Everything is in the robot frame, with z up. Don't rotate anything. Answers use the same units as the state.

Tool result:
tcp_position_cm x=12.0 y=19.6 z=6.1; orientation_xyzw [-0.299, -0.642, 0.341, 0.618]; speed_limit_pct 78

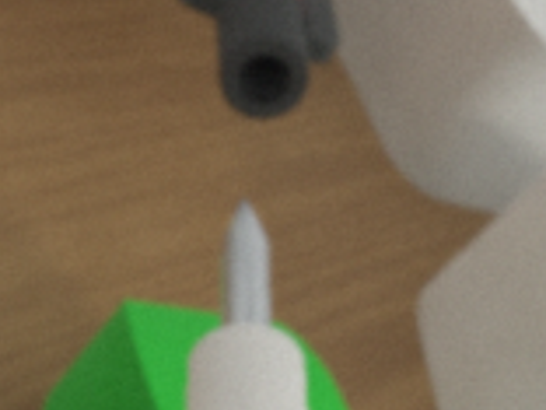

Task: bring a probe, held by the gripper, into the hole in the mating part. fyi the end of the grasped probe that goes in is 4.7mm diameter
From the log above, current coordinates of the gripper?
x=12.0 y=19.6 z=6.1
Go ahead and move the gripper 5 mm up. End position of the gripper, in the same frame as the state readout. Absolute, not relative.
x=12.0 y=19.6 z=6.6
